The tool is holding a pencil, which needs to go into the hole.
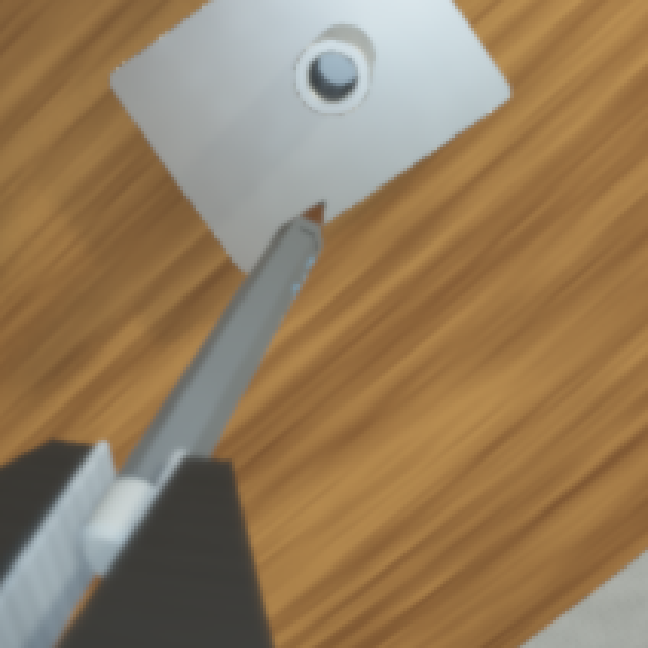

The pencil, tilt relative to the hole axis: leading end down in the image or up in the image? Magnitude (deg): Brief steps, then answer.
Leading end at (323, 201)
50 mm back along its center line: (238, 340)
If it were straight, that would be at (297, 294)
The difference has a component of 49.4 px down in the image
At about 7.33 px/mm, that's 49.4 / 7.33 = 6.7 mm
Its rear end leans asin(6.7 / 50) = 8° that way, so its leading end points up in the image
Final answer: up, 8°
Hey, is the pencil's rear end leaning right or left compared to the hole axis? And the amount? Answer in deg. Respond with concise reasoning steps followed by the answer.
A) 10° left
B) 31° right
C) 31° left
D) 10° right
Leading end at (323, 201)
50 mm back along its center line: (238, 340)
If it were straight, that would be at (297, 294)
The difference has a component of 63.5 px left
At about 7.69 px/mm, that's 63.5 / 7.69 = 8.3 mm
Its rear end leans asin(8.3 / 50) = 10° that way, so its leading end points right
Final answer: A
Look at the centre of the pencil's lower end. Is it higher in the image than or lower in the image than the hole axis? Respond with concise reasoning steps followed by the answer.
Leading end at (323, 201), hole at (331, 77)
Gap along the axis ≈ 10.4 mm
Pushed straight in, it lands at (327, 188)
Its miss has a component of 111.2 px down in the image
Scale that way ≈ 5.41 px/mm
Offset = 111.2 / 5.41 = 20.6 mm
Final answer: lower
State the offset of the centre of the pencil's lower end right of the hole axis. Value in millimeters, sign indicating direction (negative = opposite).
-1.6
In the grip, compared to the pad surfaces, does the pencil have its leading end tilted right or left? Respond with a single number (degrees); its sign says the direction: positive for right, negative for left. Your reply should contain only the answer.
0
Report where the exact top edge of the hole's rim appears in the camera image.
(331, 53)
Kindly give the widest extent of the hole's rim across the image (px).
48 px
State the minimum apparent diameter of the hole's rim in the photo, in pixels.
47 px
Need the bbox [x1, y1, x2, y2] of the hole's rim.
[308, 53, 355, 101]
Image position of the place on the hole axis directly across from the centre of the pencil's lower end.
(328, 84)
